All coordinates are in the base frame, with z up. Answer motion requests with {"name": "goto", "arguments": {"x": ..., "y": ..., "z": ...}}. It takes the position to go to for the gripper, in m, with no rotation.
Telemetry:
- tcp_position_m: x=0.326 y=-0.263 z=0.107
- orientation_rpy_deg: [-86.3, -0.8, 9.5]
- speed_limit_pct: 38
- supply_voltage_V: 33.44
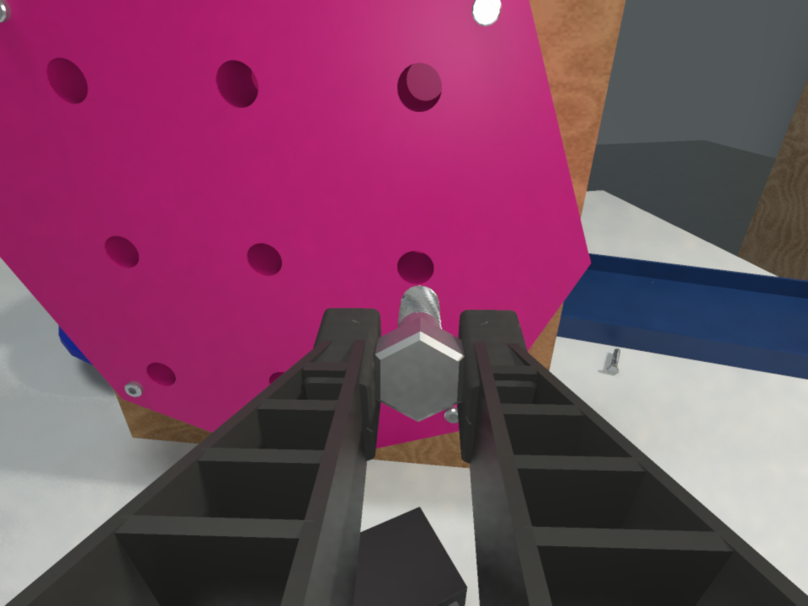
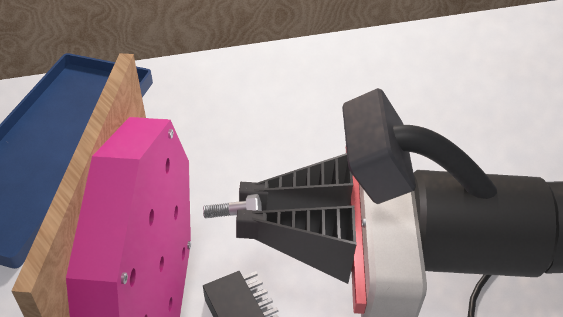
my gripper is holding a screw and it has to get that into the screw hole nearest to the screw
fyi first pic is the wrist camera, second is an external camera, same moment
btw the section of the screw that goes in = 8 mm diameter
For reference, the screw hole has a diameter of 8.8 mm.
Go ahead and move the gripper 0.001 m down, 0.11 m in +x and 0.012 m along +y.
{"name": "goto", "arguments": {"x": 0.436, "y": -0.251, "z": 0.106}}
